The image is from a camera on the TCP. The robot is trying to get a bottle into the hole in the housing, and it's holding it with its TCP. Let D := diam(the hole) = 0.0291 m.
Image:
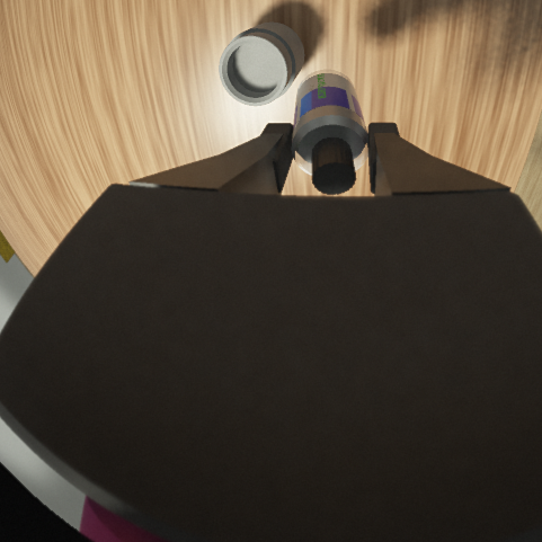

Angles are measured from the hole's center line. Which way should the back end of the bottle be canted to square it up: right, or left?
It should be canted left.
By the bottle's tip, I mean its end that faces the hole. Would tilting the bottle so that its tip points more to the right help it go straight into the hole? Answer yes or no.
yes
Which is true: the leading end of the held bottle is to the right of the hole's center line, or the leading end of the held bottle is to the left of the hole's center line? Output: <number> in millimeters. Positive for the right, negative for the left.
39.4
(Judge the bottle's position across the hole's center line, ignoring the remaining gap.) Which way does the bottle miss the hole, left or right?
right
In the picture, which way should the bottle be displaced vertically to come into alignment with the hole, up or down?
Up
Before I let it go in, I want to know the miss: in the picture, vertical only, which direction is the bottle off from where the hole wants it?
Down
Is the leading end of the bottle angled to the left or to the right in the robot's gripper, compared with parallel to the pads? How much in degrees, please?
left, 7.2°
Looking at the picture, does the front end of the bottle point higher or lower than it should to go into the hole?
higher
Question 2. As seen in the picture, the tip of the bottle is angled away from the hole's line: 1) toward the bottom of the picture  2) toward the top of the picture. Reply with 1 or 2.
2
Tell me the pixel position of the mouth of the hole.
(251, 72)
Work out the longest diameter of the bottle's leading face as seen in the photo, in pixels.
49 px
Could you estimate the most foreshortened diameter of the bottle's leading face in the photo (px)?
44 px
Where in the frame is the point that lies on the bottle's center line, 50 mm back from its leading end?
(333, 173)
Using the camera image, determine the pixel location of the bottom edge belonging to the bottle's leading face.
(326, 116)
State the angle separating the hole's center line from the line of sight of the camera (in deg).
25.2°
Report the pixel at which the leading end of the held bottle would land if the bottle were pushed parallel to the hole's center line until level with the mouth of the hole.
(330, 81)
